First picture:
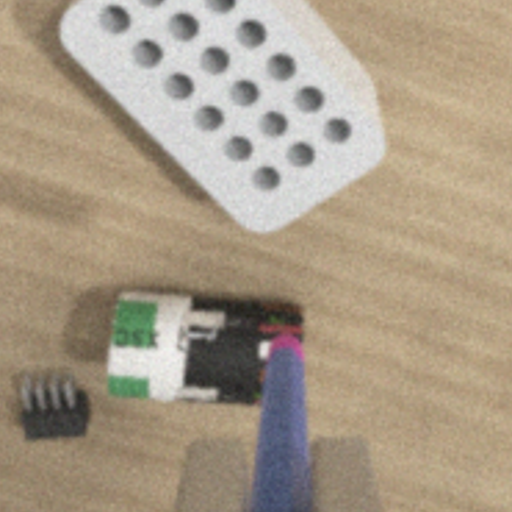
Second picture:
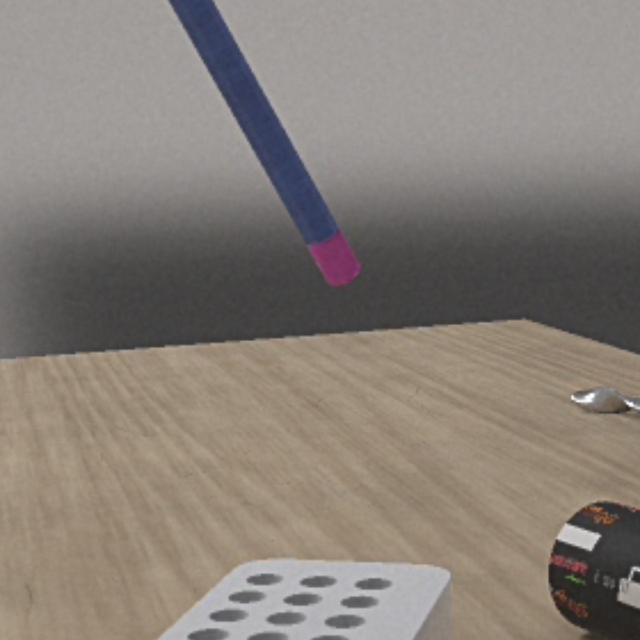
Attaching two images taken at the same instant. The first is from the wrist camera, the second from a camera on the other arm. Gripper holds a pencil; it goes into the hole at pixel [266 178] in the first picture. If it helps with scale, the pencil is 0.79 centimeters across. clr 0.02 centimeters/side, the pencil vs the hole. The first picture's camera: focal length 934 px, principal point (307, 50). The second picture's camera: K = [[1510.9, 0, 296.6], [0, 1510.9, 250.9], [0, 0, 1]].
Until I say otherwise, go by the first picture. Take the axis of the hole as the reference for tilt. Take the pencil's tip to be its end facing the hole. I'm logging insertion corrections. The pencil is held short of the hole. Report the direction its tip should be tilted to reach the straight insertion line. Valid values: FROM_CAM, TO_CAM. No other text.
TO_CAM
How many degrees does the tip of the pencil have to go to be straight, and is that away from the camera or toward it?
32°, toward the camera
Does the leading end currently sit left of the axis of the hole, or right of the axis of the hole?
Right
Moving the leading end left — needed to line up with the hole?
Yes
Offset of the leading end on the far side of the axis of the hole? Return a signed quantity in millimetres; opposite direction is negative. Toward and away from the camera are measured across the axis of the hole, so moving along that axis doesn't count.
-0.3
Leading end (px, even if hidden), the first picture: (285, 352)
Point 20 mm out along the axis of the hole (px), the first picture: (265, 221)
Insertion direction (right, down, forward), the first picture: [-0.03, -0.44, 0.90]
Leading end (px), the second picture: (345, 277)
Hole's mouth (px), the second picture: (373, 584)
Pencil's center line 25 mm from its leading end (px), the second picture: (293, 183)
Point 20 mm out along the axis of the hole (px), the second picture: (369, 494)
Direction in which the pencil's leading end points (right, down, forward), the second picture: [0.46, 0.80, 0.38]
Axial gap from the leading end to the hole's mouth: 67.4 mm
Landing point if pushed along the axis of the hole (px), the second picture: (358, 579)
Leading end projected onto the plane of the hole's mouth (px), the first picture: (284, 177)
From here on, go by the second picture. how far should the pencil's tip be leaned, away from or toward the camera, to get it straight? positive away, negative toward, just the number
-21°
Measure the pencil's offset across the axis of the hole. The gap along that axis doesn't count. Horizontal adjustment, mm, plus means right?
3.3 mm
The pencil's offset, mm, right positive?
-3.3 mm
